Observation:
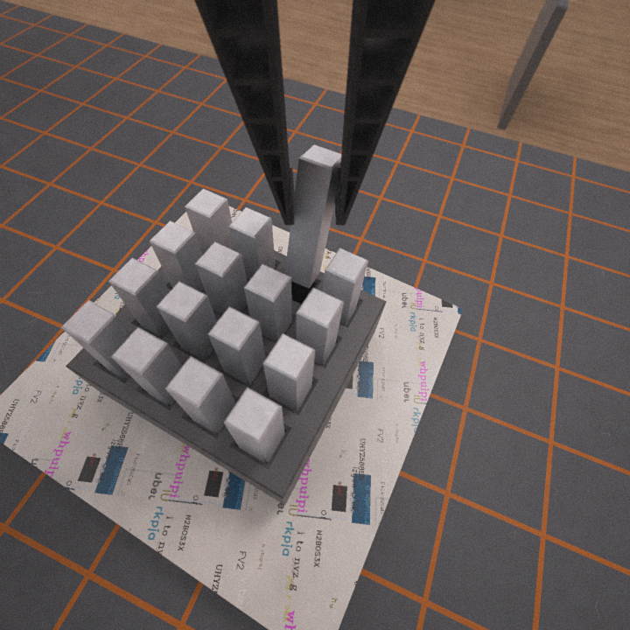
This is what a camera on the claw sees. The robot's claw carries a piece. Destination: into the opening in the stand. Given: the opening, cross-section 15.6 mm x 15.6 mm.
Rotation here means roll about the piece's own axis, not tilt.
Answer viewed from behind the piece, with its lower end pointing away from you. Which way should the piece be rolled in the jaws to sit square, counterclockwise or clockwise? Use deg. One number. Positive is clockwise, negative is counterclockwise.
-23.6

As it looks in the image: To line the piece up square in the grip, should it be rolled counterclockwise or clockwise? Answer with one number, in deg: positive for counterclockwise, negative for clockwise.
23.6

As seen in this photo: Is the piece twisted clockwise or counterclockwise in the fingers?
Clockwise

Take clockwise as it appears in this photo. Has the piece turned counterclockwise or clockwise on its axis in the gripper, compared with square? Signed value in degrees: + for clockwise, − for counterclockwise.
23.6
